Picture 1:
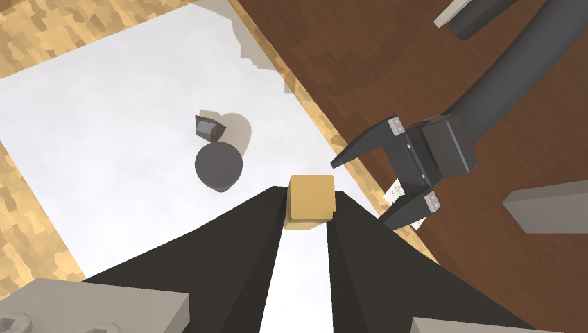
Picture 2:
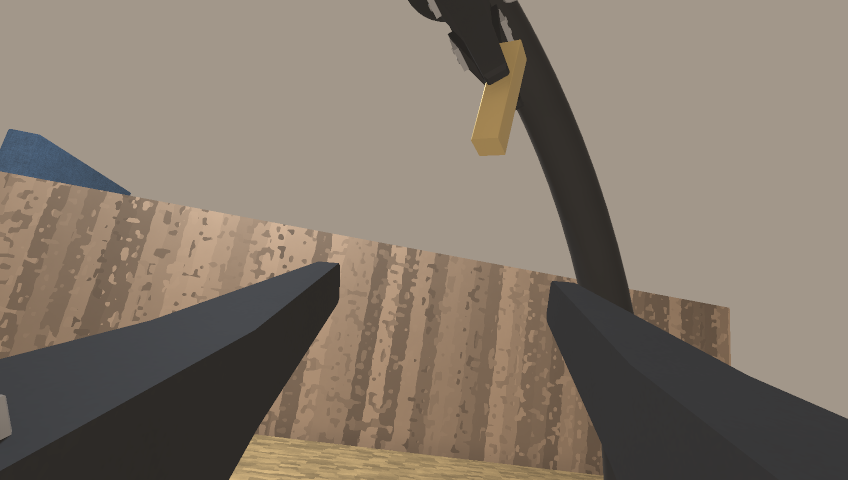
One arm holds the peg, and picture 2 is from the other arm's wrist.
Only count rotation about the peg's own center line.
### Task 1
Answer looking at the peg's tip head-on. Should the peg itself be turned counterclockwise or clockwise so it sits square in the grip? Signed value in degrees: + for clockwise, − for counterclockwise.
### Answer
-6.1
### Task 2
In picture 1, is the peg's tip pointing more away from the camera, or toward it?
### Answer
Away
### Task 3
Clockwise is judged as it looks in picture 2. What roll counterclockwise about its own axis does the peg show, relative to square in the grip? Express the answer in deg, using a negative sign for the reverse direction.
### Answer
-6.1
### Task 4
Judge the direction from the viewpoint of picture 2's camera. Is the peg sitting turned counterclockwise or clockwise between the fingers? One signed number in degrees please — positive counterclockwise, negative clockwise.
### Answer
-6.1
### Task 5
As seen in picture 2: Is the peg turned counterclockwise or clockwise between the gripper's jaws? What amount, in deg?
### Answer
6.1° clockwise
